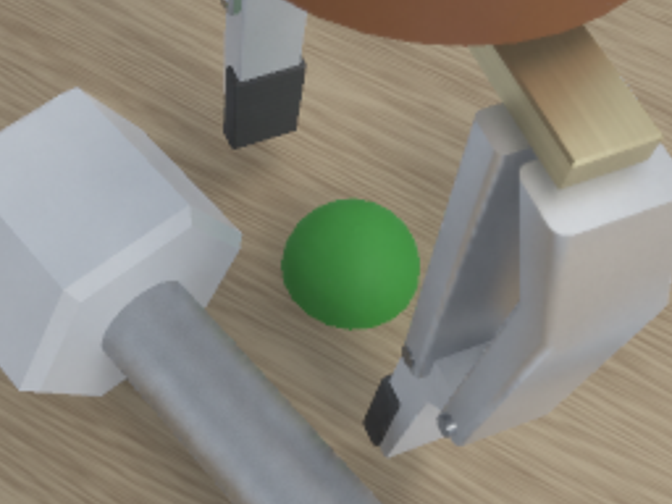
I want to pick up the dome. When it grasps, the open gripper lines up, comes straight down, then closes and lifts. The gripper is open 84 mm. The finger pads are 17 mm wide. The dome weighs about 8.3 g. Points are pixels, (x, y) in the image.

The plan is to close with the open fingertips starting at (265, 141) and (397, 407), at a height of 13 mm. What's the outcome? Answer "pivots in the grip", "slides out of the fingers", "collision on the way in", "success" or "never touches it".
slides out of the fingers
